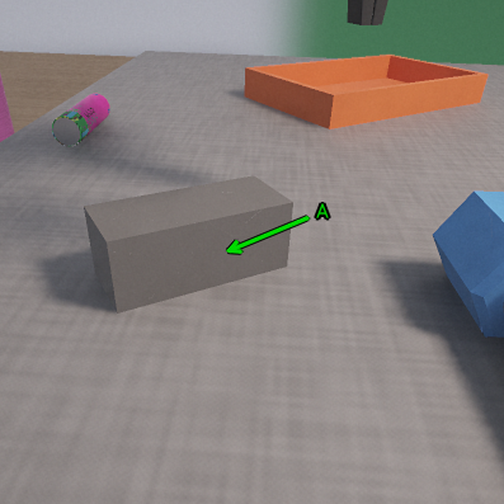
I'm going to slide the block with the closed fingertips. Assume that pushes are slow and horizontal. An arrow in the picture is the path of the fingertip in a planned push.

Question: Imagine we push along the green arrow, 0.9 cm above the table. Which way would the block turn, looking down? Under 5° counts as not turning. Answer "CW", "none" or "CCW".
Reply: CW
